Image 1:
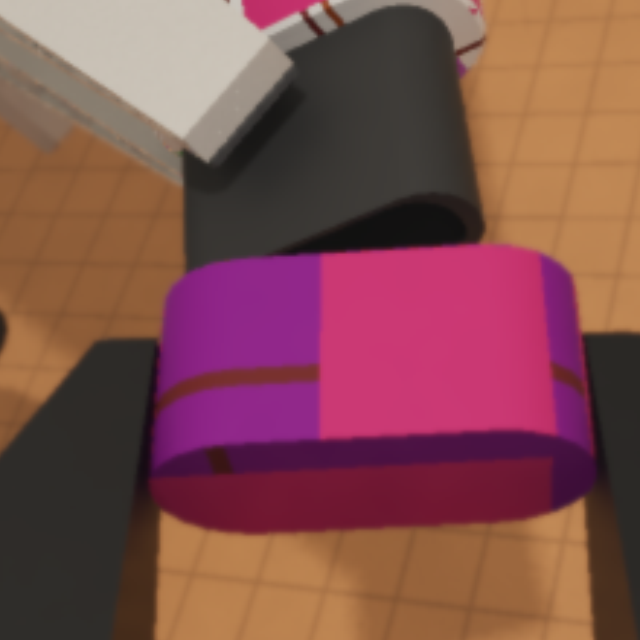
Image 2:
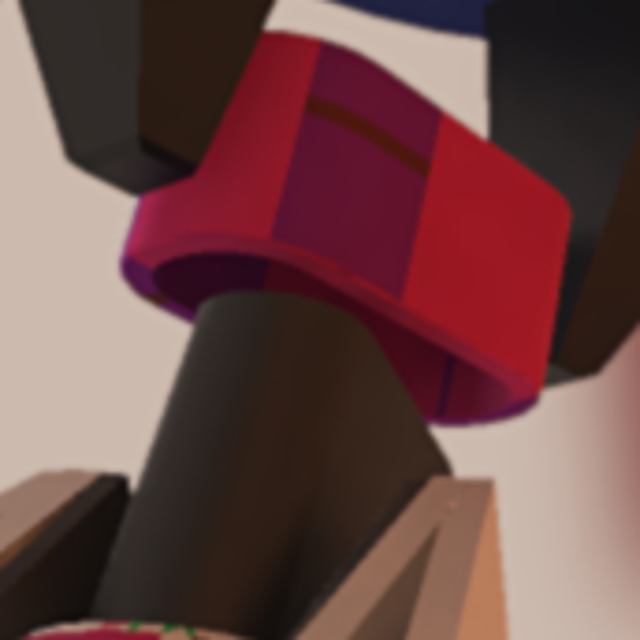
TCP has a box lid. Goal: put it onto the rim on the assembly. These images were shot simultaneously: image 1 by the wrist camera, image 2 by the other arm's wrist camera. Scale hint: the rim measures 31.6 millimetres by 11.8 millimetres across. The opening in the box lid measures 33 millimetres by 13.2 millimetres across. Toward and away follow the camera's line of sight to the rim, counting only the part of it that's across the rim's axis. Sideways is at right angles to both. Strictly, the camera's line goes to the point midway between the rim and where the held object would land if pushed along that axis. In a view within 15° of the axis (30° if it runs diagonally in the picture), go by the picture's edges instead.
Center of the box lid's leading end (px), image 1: (370, 304)
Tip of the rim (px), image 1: (332, 269)
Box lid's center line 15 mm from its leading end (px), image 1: (372, 452)
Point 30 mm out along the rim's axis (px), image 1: (360, 558)
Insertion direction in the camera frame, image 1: [-0.10, -0.79, 0.61]
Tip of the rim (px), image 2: (335, 400)
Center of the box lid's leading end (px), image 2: (344, 343)
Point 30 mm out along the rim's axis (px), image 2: (427, 86)
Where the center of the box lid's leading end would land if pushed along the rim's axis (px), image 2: (318, 430)
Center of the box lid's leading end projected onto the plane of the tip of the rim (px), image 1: (362, 236)
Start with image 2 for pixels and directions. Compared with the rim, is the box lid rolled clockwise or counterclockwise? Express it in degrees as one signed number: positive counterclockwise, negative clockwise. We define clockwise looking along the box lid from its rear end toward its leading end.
-24
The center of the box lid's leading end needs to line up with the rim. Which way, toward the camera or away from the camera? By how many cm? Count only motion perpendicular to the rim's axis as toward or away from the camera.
Toward, 0.6 cm
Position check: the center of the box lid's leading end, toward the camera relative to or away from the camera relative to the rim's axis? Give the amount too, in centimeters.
Away, 0.6 cm
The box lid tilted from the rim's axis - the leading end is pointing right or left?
Right
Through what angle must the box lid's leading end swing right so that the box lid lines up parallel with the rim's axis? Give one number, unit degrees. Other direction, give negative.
-3
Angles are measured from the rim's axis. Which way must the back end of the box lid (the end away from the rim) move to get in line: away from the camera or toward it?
Away from the camera
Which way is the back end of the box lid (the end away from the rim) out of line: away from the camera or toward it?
Toward it
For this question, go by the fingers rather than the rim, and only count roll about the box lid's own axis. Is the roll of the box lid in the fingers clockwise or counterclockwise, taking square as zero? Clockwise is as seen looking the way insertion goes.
Counterclockwise
